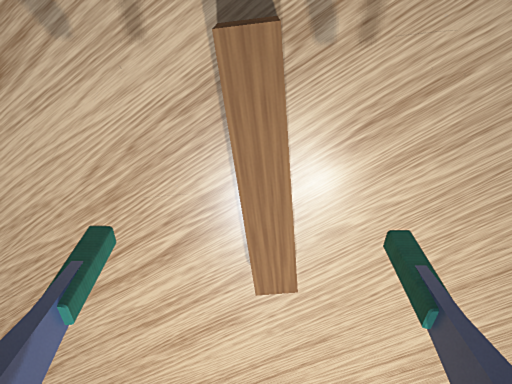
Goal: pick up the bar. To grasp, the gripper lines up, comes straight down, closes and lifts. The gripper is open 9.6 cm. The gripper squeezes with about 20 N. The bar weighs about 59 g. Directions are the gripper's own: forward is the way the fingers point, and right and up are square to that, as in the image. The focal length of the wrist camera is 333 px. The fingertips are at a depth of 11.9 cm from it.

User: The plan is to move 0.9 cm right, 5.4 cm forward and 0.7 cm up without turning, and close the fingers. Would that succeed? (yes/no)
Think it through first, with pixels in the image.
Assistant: Open fingertips: (171, 151) and (369, 154)
Their height above the table: 2.5 cm
Way in: clear.
Between the pads: nothing. They close 0.3 cm short of it.
Answer: no
